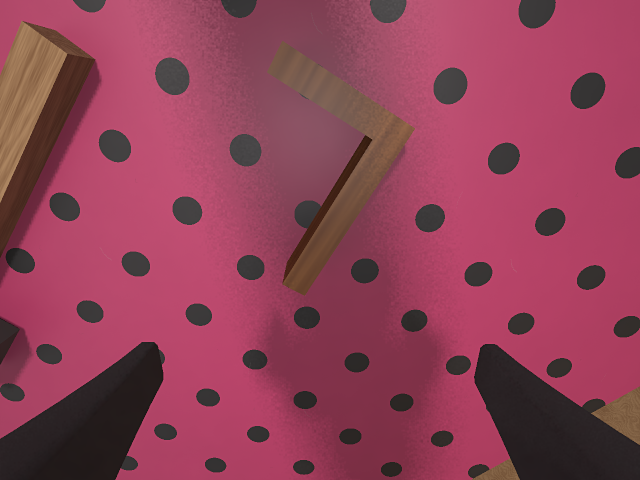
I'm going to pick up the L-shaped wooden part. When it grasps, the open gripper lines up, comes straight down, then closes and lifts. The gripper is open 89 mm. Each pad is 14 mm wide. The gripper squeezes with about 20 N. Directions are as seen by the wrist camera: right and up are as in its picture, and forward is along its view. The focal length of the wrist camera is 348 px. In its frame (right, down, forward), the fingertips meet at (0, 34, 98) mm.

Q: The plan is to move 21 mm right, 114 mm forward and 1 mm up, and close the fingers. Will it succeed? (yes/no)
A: no

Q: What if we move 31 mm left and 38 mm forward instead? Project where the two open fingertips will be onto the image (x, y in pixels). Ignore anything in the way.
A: (126, 326) and (354, 328)

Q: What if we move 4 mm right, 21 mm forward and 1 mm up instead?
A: (200, 337) and (460, 339)

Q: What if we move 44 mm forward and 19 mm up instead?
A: (210, 275) and (428, 277)
